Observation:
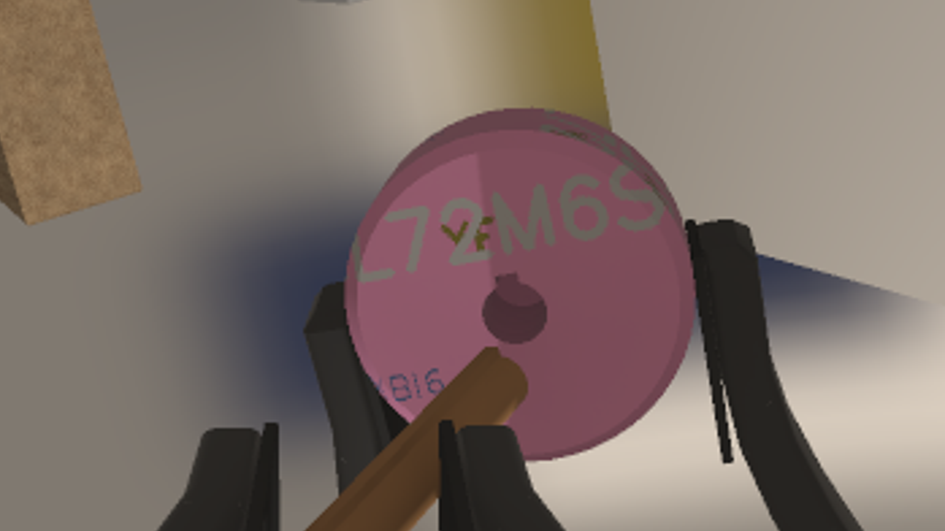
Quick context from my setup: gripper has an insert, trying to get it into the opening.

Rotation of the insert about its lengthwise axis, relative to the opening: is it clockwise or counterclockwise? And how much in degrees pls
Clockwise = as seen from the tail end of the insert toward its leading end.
Counterclockwise, 2°
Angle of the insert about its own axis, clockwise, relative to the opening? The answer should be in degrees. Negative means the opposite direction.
-2
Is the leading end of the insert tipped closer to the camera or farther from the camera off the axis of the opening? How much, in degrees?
Closer, 12°
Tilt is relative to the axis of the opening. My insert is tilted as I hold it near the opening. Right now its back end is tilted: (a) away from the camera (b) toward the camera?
a
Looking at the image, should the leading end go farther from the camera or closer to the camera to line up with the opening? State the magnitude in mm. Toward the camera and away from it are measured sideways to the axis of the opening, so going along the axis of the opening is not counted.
Closer, 6.5 mm
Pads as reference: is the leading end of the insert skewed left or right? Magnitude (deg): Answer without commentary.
Right, 30°
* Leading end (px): [502, 380]
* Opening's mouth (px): [514, 313]
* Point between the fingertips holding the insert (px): [359, 475]
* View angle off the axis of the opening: 19°
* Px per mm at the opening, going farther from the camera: 7.6
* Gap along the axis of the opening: 6.6 mm
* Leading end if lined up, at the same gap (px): [511, 331]
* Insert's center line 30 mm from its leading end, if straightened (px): [479, 488]
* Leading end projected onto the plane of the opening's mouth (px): [506, 361]
